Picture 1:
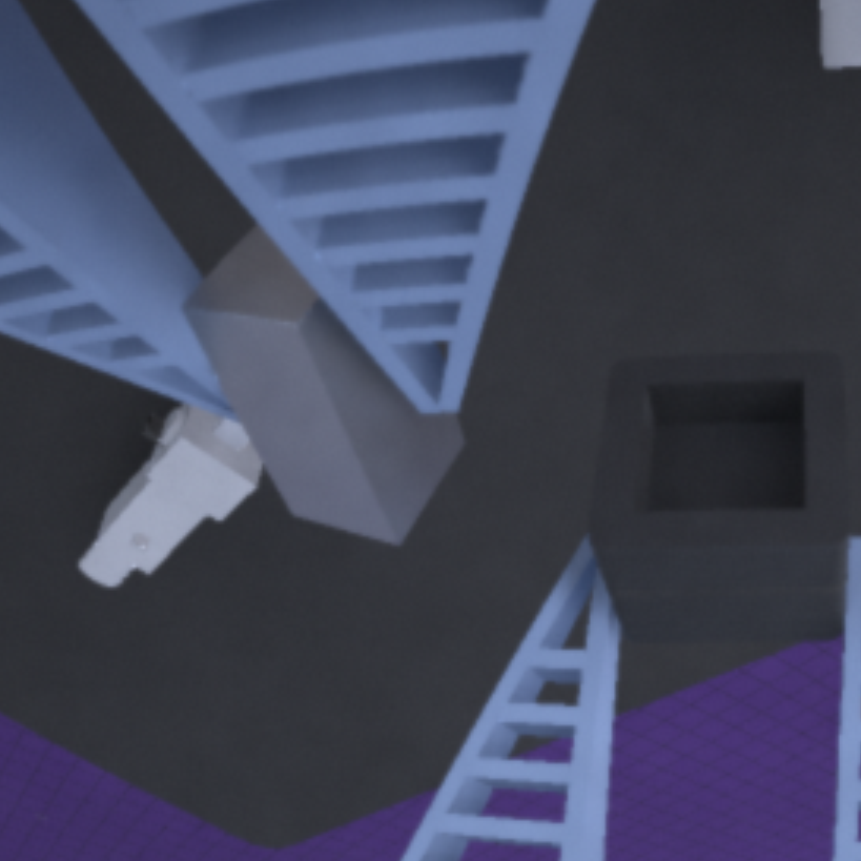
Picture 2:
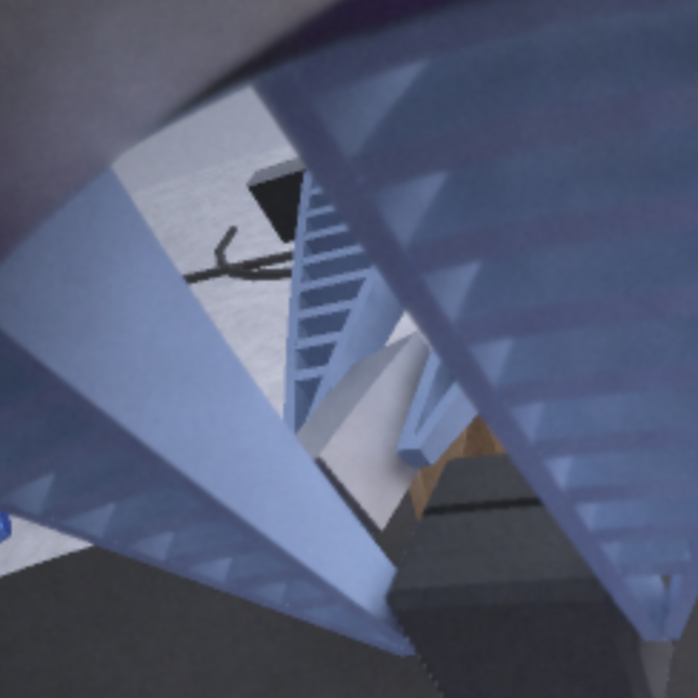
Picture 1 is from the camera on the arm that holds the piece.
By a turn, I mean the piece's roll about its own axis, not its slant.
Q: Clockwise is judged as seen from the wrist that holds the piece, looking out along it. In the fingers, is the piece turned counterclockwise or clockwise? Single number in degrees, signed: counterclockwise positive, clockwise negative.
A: -18
